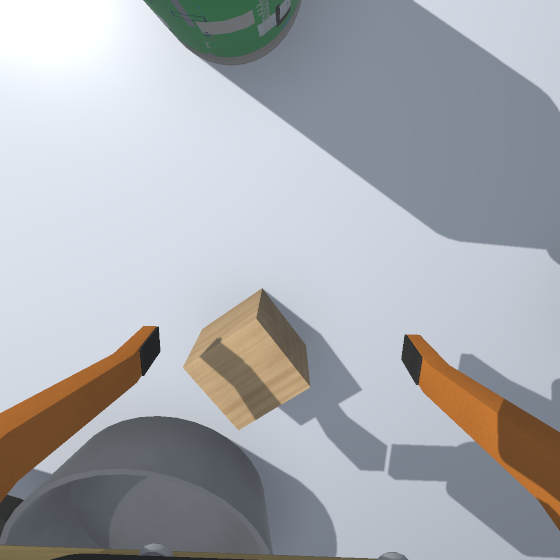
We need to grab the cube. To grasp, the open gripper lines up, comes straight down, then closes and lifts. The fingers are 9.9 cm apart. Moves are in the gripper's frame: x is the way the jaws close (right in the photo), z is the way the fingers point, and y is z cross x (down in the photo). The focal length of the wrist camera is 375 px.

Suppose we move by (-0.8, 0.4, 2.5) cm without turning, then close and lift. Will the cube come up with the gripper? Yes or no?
No

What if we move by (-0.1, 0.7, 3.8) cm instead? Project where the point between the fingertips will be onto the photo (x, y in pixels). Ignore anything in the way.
(279, 320)

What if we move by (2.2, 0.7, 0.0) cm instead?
(333, 360)
